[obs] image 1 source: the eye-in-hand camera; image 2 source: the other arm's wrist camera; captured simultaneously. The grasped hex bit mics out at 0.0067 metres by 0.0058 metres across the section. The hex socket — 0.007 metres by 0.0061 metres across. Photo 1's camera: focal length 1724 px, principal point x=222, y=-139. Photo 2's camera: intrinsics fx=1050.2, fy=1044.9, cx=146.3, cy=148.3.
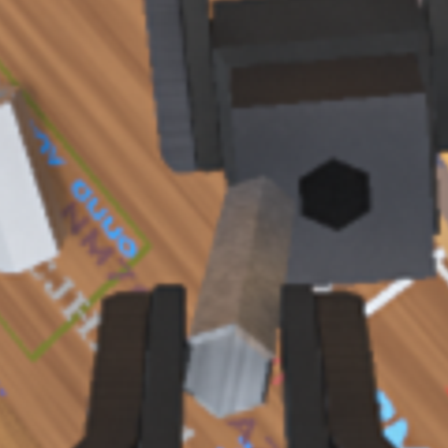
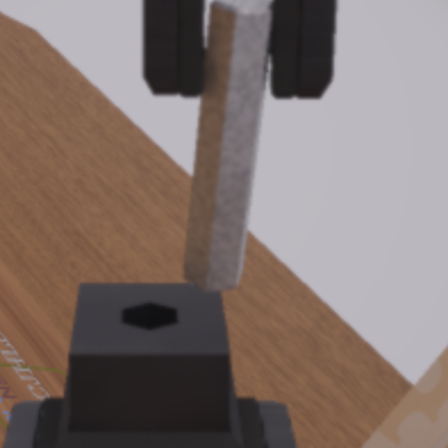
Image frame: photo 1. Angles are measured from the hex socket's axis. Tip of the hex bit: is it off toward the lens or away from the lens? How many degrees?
Away from the lens, 8°

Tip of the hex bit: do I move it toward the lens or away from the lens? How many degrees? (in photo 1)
Toward the lens, 8°

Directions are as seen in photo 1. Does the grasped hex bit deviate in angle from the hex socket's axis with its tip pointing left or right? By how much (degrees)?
Right, 4 degrees

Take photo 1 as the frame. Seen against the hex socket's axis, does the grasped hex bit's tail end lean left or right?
Left

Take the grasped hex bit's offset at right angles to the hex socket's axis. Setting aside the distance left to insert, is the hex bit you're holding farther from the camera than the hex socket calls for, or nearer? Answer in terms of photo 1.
Nearer

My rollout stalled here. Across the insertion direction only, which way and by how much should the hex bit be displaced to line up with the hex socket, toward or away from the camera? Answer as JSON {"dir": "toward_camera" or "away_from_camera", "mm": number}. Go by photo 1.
{"dir": "away_from_camera", "mm": 1.6}

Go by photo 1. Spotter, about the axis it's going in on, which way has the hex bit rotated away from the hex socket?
Clockwise

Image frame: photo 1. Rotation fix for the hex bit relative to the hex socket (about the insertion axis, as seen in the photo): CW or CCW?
CCW
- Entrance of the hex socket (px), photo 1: x=335, y=194
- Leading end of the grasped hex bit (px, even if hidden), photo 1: x=257, y=212
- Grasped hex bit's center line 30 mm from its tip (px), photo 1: x=227, y=367
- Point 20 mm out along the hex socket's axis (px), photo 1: x=351, y=318
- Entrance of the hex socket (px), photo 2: x=149, y=315
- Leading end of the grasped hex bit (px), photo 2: x=212, y=278
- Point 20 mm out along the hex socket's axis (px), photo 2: x=149, y=141
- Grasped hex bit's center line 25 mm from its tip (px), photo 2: x=237, y=58
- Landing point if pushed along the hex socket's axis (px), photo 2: x=211, y=322
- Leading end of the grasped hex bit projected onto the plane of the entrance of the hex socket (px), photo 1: x=256, y=183

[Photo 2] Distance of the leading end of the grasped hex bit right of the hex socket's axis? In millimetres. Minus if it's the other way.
6.7

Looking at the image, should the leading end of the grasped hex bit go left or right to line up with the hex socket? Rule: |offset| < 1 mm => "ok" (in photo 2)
Left
